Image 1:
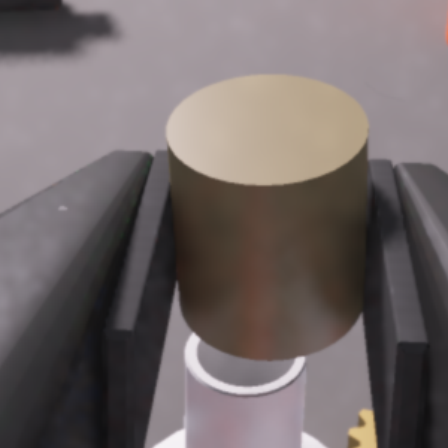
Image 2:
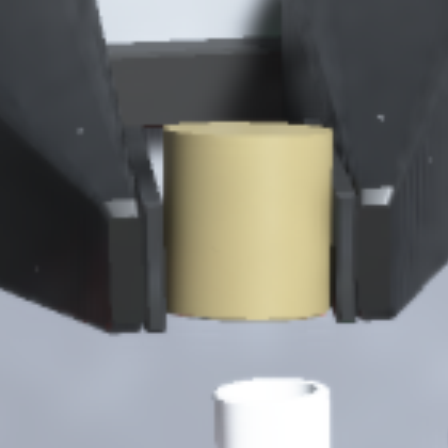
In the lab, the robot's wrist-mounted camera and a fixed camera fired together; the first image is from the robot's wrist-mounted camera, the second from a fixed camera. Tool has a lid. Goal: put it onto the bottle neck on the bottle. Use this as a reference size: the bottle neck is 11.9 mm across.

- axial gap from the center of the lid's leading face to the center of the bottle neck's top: 0.0081 m
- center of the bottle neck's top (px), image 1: [246, 351]
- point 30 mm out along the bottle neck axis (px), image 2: [260, 97]
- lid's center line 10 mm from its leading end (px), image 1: [269, 206]
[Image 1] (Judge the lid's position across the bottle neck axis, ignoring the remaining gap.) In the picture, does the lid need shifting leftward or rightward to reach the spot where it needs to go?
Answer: It needs shifting leftward.
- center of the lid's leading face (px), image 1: [272, 294]
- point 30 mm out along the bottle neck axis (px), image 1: [256, 74]
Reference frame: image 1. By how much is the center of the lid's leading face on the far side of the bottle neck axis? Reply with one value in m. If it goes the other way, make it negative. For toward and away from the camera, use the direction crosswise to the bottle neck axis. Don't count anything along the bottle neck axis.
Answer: -0.0016
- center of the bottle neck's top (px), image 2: [270, 390]
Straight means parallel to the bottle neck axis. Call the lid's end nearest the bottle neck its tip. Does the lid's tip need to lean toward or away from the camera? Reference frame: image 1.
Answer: It needs to lean toward the camera.
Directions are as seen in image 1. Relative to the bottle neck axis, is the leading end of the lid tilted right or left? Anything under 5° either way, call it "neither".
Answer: neither
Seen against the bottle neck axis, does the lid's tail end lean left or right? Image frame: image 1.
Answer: left
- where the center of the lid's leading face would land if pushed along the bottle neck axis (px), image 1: [269, 363]
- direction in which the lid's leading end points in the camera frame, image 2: [-0.02, 0.98, 0.20]
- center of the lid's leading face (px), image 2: [245, 311]
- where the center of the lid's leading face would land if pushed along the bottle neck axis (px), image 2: [247, 388]
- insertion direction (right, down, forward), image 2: [0.03, 0.97, 0.26]
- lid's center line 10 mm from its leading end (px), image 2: [246, 213]
